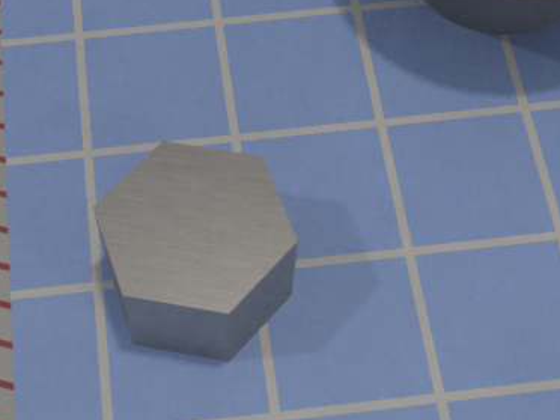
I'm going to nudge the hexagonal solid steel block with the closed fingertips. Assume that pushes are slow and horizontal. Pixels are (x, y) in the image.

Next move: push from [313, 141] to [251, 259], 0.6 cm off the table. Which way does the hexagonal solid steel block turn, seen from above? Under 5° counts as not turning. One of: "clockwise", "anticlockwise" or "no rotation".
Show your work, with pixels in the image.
In the image, it goes mostly down.
The center of mass is at [196, 252]. Projected to the push's height, it's at [198, 271].
The push's line passes right of the center of mass.
Pushing down, right of the center of mass, turns it clockwise.
Answer: clockwise
